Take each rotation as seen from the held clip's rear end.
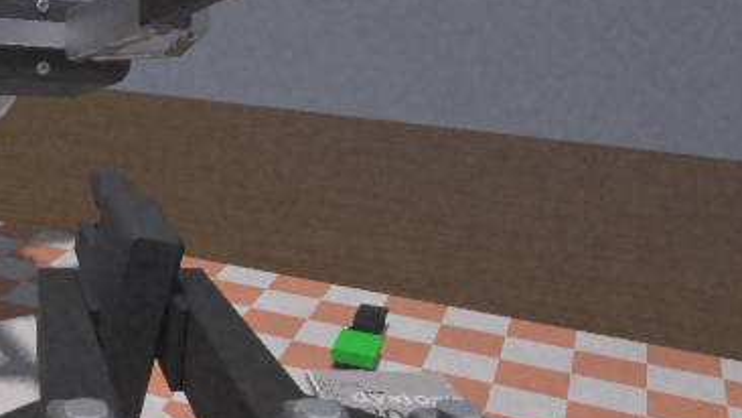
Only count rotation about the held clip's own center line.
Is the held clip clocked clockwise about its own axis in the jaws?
Yes
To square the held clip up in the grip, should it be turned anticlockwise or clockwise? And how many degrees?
Anticlockwise, 10°
